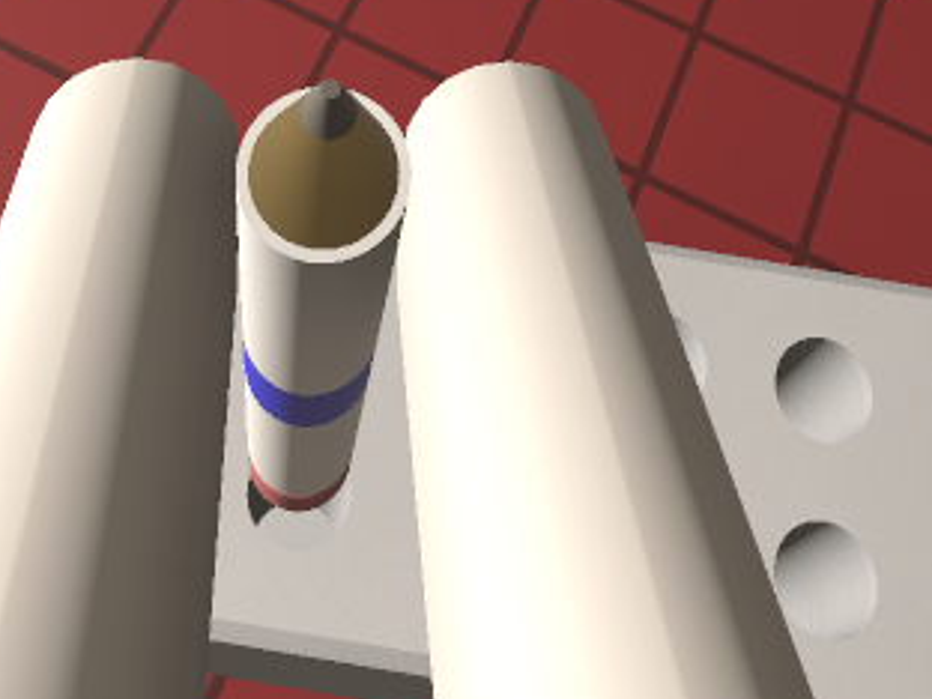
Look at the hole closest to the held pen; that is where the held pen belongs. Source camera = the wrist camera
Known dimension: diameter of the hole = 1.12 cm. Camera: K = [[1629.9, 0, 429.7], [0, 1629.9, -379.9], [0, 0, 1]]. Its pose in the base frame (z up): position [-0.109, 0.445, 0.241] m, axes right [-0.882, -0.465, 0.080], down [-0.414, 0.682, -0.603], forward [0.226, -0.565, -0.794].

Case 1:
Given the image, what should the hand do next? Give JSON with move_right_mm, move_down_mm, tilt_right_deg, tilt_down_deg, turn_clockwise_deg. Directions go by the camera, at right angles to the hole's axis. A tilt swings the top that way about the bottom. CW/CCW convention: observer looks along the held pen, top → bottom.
{"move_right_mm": 0.2, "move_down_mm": 0.3, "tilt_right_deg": 0, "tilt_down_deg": 0, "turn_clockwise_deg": 0}

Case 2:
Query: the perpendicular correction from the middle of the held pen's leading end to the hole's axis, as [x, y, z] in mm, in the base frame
[-0.3, 0.1, 0.0]

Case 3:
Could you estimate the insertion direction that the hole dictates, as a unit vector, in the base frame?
[0.00, 0.00, -1.00]

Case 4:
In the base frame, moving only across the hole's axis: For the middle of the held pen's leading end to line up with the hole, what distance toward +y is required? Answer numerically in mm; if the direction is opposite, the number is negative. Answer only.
0.1

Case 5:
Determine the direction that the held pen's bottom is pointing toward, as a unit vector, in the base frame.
[0.00, 0.00, -1.00]
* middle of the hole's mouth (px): (299, 491)
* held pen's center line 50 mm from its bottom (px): (310, 328)
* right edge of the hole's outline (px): (350, 492)
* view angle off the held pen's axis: 10°
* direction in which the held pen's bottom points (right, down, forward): [-0.08, 0.60, 0.80]
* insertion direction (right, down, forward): [-0.08, 0.60, 0.79]

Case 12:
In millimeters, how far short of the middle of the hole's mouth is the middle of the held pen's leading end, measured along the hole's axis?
Unclear from nearly end-on: probably 14 to 35 mm. A look from the side would settle it.
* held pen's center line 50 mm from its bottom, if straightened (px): (310, 325)
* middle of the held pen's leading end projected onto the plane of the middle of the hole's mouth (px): (297, 488)
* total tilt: 0°
